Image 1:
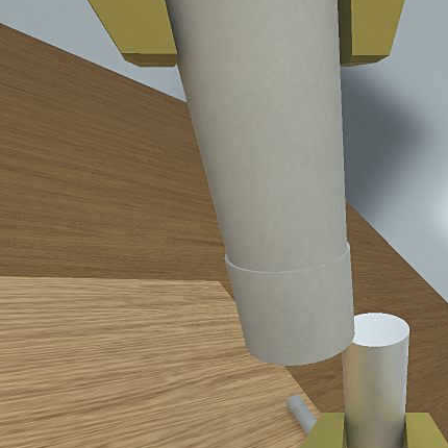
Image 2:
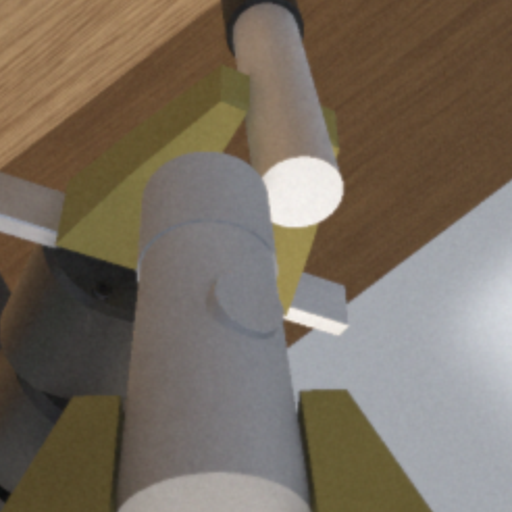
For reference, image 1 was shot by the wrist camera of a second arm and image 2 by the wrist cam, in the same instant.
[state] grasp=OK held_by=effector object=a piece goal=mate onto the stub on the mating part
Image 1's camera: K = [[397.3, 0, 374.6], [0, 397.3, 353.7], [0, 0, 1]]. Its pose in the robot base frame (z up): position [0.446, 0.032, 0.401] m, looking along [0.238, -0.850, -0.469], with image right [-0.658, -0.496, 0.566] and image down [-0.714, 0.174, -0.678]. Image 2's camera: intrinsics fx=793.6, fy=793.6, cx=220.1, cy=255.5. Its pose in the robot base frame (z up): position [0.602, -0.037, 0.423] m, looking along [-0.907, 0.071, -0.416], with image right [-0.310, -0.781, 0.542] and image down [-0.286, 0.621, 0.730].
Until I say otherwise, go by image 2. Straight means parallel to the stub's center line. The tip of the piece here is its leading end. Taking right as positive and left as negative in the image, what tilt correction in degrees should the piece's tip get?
-2°
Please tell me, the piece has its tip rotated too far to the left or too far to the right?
Too far to the right.
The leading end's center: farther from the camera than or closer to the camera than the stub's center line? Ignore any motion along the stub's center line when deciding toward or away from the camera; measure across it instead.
Closer
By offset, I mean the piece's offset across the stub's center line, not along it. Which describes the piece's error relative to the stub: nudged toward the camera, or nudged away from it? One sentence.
It's nudged toward the camera.
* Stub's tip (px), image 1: (375, 328)
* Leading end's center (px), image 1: (301, 335)
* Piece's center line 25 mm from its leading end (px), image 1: (283, 211)
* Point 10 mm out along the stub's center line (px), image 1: (375, 287)
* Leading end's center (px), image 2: (205, 203)
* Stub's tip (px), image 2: (299, 193)
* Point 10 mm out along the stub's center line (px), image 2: (307, 228)
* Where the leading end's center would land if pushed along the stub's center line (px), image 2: (205, 195)
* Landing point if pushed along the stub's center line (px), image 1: (302, 345)
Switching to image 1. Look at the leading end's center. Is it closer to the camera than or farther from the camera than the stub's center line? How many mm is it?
5.6 mm closer
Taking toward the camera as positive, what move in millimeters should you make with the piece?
-5.6 mm
